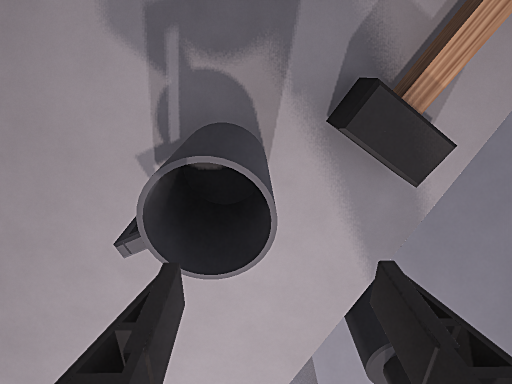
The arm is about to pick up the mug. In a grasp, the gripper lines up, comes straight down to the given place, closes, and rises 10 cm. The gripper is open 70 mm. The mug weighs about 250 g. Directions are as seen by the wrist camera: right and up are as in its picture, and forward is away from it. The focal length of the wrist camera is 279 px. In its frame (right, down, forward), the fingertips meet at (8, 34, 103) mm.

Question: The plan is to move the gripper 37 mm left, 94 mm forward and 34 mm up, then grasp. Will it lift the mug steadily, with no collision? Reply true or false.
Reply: false
